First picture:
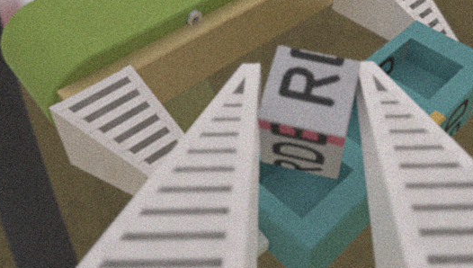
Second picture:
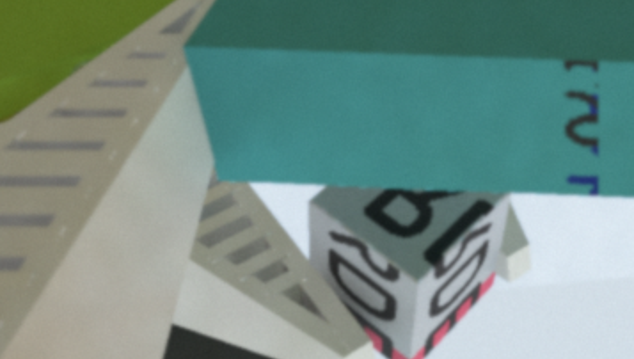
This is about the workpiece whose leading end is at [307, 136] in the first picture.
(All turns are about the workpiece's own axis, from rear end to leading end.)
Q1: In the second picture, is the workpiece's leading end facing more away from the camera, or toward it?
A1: toward

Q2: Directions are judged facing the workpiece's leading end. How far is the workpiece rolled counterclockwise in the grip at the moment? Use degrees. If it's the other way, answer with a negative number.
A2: 15

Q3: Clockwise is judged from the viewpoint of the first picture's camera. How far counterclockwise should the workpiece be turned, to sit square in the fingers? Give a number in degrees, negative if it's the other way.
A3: 15

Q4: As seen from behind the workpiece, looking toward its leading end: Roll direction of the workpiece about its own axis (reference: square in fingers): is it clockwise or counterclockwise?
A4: clockwise

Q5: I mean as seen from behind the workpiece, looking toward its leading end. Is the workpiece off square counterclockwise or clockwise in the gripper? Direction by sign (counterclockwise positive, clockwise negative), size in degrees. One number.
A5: -15
